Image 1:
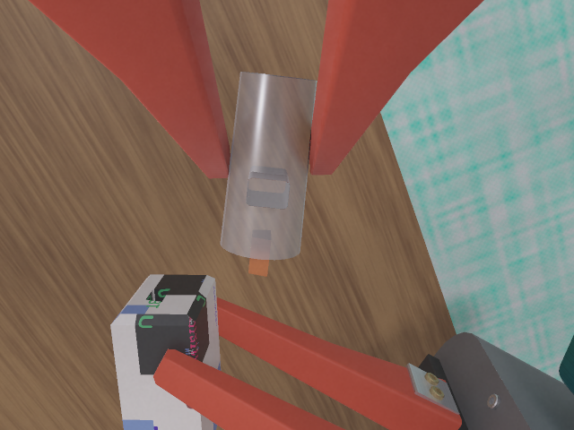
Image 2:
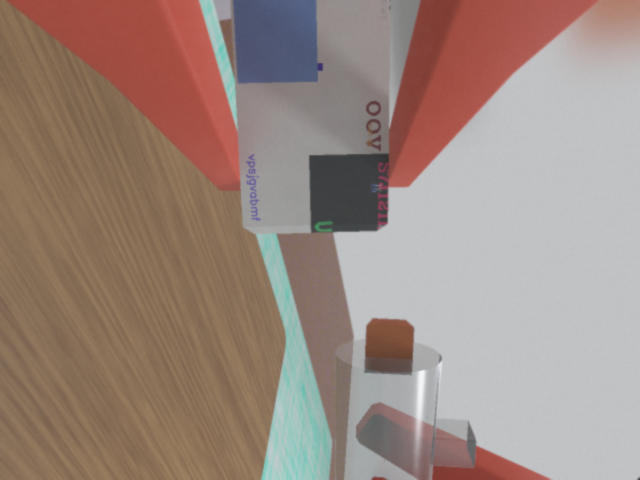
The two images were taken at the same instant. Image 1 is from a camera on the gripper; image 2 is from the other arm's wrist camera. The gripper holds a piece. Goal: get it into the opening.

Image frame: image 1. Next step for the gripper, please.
Tilt the piece's back end 8 degrees to the left, pivoting on its tip. Turn it 5 degrees clockwise, as seen from its back end. Move the piece 25.6 mm to the left and 18.2 mm away from the viewer. Then slide it straight in.
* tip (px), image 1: (257, 269)
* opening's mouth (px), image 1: (157, 294)
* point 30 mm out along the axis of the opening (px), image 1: (147, 187)
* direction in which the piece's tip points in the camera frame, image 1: [-0.11, 0.96, 0.24]
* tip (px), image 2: (389, 321)
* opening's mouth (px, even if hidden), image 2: (320, 220)
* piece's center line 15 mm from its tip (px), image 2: (386, 400)
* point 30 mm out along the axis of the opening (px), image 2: (322, 343)
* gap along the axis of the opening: 12.3 mm
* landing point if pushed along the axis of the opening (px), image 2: (390, 257)
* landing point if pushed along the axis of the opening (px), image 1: (259, 315)
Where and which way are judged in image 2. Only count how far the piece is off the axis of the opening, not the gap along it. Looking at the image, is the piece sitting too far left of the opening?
No
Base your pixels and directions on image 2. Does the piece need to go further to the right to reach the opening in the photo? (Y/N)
N
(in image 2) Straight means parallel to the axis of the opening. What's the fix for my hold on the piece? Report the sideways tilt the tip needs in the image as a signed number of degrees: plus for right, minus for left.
-2°
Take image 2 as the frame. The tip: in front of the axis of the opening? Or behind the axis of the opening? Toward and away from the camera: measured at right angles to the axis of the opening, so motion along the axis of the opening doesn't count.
in front
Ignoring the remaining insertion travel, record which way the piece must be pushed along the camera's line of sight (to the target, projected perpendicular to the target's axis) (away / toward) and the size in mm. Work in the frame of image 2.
Away, 28.2 mm
